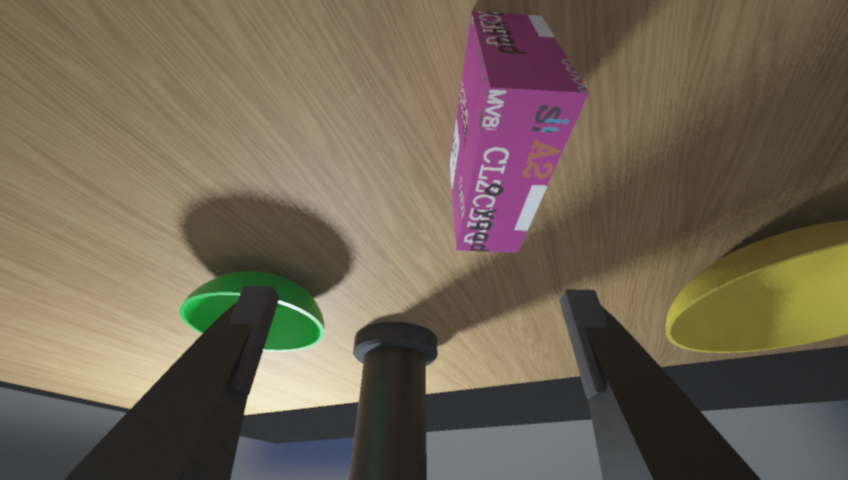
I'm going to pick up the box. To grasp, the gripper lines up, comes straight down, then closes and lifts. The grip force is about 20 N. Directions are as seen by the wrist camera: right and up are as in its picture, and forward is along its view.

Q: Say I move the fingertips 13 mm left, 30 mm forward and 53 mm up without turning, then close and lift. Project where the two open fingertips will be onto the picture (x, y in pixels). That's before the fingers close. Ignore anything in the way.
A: [278, 159] and [504, 162]

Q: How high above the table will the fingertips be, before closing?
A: 28 mm

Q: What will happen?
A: A finger hits the box on the way in.
